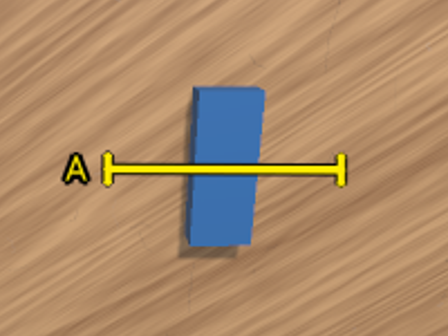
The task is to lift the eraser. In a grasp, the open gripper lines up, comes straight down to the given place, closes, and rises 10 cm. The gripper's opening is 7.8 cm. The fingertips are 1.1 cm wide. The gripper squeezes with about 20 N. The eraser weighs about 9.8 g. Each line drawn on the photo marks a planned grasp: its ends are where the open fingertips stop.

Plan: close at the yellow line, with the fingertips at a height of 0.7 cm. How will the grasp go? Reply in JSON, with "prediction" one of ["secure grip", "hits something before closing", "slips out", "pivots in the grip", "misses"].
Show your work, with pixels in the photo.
Open fingertips: [107, 168] and [341, 169]
Way in: clear.
The fingers overlap it by 0.5 cm from their tips.
Width at the pads: 2.0 cm
Once gripped, the pads press on it head-on.
Weight: about 9.8 g
Center of mass: [222, 167], 0.0 cm horizontally from the middle of where it's gripped
The pads can hold that.
Answer: {"prediction": "secure grip"}
